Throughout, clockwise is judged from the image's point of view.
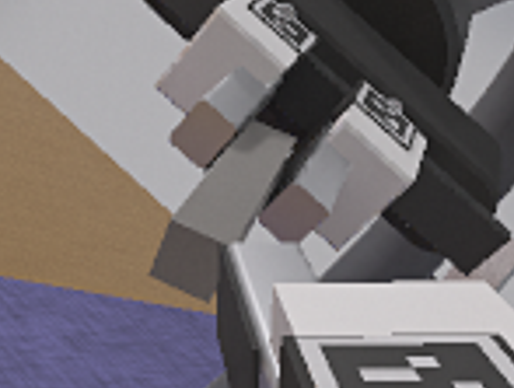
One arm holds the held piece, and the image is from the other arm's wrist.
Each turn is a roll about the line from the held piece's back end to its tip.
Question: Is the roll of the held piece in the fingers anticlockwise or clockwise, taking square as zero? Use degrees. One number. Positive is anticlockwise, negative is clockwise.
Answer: 19
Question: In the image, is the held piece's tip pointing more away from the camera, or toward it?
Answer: Toward
